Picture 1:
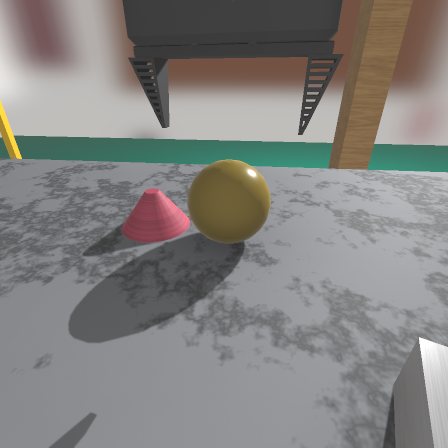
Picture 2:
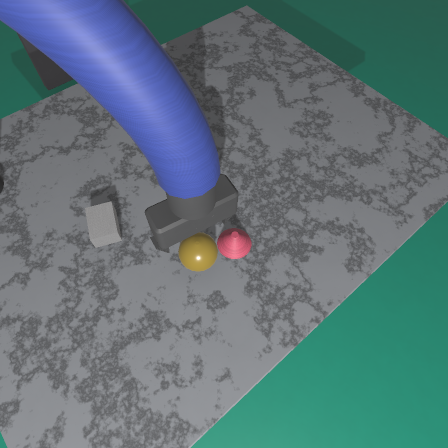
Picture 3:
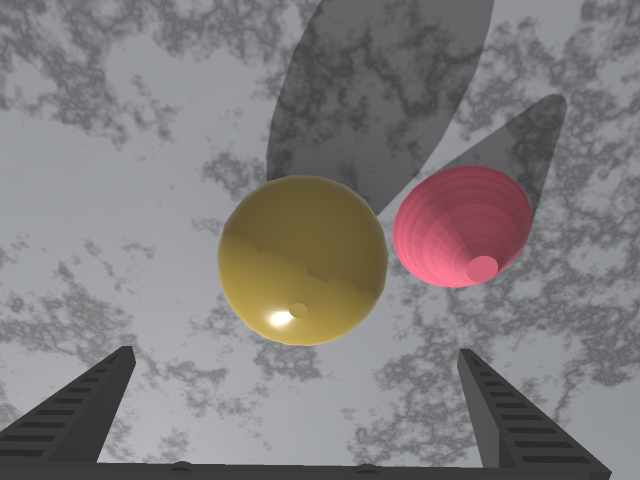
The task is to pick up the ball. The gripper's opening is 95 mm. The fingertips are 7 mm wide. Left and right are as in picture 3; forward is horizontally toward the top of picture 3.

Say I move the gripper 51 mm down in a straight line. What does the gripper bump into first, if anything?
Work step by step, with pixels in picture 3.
Path of the gripper's tip: (295, 355) to (303, 265)
Height above the table: 89 mm to 38 mm
Nothing is in the way.
Answer: Nothing
